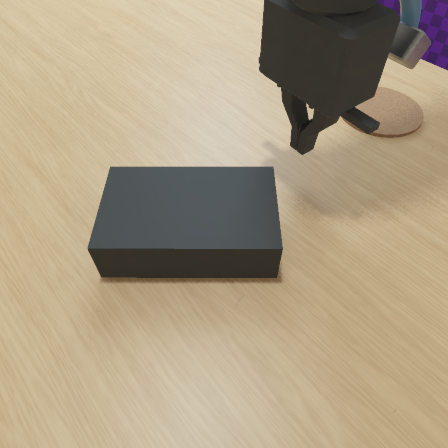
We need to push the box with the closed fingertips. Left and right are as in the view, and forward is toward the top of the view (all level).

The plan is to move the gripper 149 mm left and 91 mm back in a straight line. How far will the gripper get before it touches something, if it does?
About 36 mm
